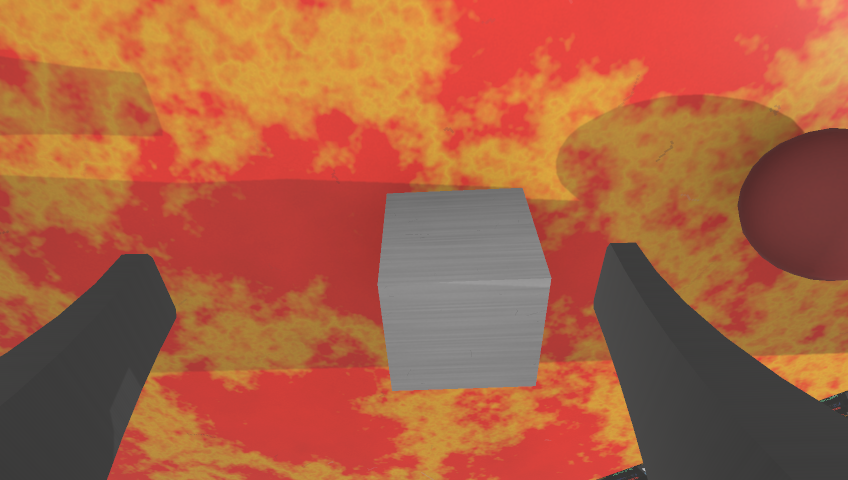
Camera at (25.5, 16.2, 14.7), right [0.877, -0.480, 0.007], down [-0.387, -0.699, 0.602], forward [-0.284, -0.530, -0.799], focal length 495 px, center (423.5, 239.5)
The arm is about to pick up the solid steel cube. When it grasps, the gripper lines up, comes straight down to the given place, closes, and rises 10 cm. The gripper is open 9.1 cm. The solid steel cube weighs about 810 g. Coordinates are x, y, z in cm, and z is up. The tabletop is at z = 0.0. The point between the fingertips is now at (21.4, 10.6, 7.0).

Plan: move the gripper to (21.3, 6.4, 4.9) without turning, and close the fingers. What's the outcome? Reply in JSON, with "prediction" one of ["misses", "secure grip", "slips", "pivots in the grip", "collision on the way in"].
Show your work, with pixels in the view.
Open fingertips: (302, 333) and (619, 326)
Their height above the table: 4.9 cm
Way in: clear.
Between the pads: nothing. They close 0.2 cm short of it.
Answer: {"prediction": "misses"}

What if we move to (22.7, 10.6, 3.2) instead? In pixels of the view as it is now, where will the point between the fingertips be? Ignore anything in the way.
(431, 166)

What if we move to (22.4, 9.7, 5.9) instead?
(441, 257)

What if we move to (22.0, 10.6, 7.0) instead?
(406, 268)

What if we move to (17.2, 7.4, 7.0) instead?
(309, 414)

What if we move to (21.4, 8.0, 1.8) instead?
(434, 225)

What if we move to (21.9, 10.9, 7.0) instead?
(393, 258)

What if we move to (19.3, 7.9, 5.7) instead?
(369, 342)

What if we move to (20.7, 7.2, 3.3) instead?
(428, 282)
